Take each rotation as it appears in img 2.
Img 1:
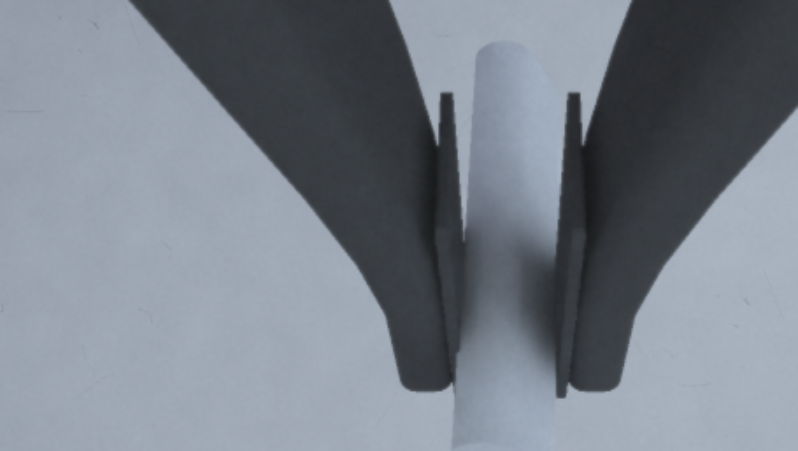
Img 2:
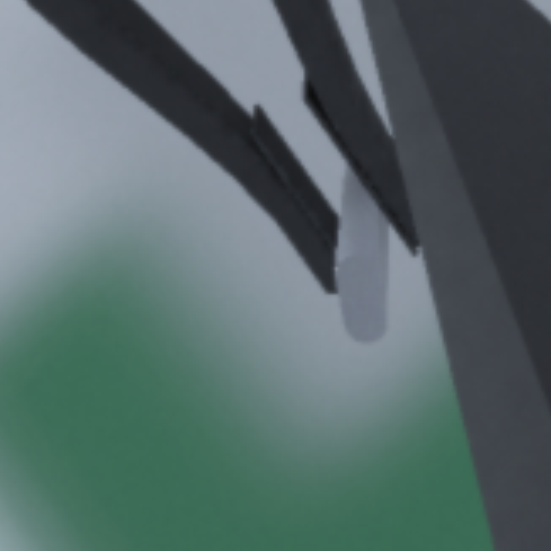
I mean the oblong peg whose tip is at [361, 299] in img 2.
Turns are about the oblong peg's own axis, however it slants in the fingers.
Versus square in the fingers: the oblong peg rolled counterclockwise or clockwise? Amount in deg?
Clockwise, 24.4 degrees

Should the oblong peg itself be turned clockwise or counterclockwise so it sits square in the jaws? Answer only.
Counterclockwise
